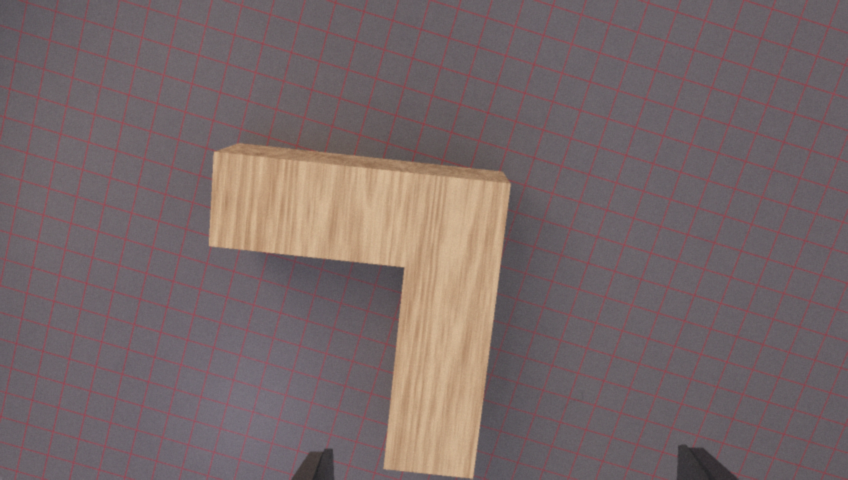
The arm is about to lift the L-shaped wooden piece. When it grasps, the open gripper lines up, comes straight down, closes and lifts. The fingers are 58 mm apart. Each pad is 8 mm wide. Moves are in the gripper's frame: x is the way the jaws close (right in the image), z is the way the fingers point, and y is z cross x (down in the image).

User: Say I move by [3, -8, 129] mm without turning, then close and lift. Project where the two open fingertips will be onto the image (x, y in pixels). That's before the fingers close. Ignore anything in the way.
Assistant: [392, 256] and [571, 253]

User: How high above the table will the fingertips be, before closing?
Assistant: 20 mm

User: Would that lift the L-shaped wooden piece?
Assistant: No.

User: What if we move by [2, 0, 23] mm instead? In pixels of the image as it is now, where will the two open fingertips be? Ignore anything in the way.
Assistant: [360, 413] and [654, 410]

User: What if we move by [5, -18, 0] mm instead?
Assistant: [357, 369] and [709, 365]

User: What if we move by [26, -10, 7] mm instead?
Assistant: [484, 394] and [817, 390]

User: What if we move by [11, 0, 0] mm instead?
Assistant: [395, 468] and [739, 465]

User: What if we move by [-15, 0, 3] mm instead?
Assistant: [249, 462] and [584, 459]
